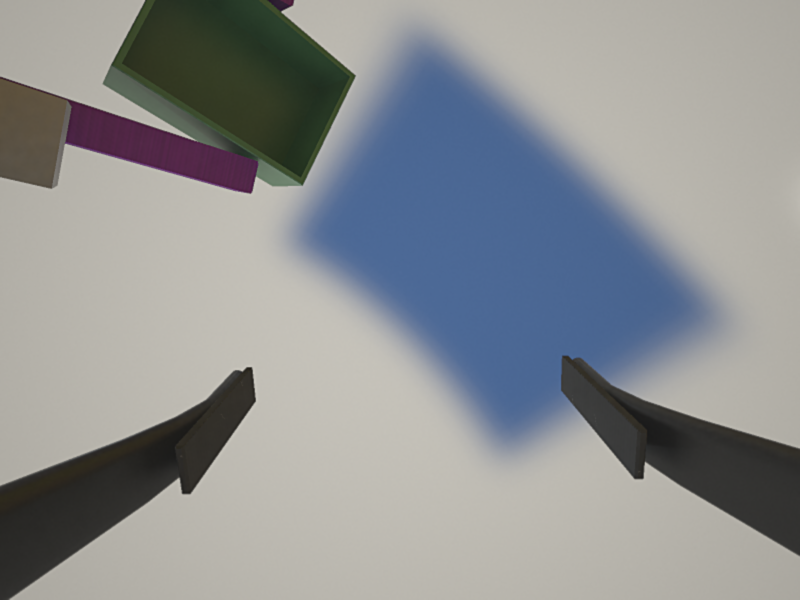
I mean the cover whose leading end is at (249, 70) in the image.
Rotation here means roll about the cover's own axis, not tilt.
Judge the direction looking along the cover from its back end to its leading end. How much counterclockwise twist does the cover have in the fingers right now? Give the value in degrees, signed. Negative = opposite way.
+15
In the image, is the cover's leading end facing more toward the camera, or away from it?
Toward
